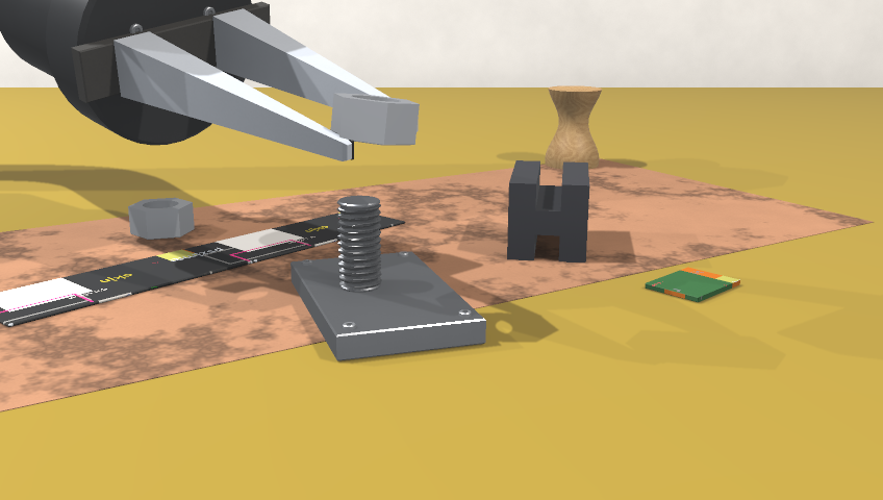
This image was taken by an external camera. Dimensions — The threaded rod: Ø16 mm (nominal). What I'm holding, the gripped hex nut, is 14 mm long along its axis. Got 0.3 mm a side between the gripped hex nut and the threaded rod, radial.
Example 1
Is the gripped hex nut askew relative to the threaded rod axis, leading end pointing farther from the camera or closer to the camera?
Closer

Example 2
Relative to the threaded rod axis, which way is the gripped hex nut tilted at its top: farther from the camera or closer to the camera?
Farther

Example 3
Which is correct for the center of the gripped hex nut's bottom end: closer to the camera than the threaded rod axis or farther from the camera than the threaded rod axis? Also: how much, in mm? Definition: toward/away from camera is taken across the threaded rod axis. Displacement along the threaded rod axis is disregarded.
Closer, 16.2 mm

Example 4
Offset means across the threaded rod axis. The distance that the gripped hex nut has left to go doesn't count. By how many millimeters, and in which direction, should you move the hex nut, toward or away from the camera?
16.2 mm away from the camera

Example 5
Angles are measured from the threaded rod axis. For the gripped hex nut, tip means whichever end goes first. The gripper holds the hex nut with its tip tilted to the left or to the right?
The tip is tilted to the left.

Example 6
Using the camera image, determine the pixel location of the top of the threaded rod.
[358, 199]

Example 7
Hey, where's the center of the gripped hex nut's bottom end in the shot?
[372, 139]

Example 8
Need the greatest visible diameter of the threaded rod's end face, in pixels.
40 px

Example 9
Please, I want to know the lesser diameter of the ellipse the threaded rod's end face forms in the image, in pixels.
9 px

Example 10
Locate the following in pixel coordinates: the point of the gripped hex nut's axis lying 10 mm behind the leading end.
[375, 109]

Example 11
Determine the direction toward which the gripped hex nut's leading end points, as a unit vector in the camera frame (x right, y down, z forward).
[-0.11, 0.97, 0.22]

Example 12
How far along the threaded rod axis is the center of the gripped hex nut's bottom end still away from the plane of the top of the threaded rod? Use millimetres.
24.6 mm

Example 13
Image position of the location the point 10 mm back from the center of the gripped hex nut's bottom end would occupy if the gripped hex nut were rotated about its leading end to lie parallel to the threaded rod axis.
[371, 109]

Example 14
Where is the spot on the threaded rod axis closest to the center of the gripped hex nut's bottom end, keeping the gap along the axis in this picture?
[357, 131]

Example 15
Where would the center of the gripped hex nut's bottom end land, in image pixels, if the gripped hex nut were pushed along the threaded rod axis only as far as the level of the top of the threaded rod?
[373, 210]
